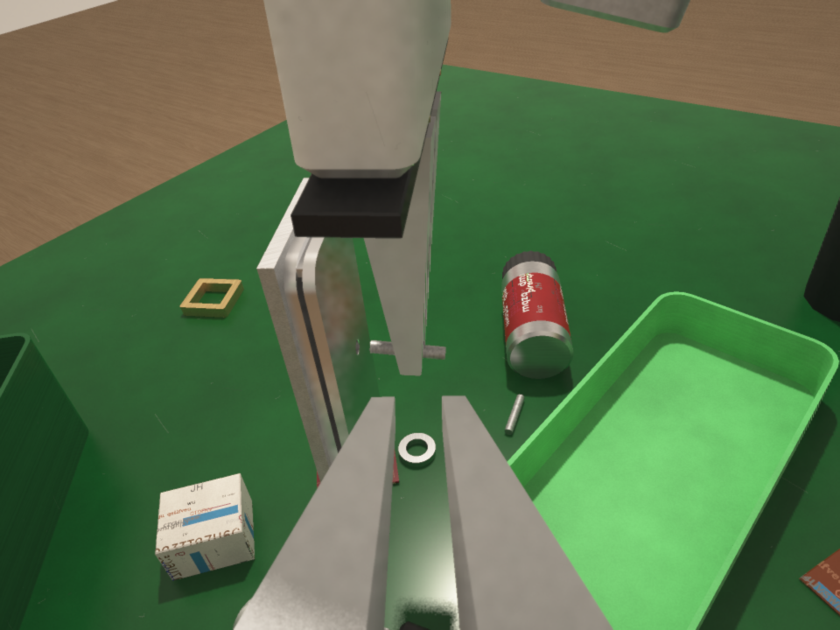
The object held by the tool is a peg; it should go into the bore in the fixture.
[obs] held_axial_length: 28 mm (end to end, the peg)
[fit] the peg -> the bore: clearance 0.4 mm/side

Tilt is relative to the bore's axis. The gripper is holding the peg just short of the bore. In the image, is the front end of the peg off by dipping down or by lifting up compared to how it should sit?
up
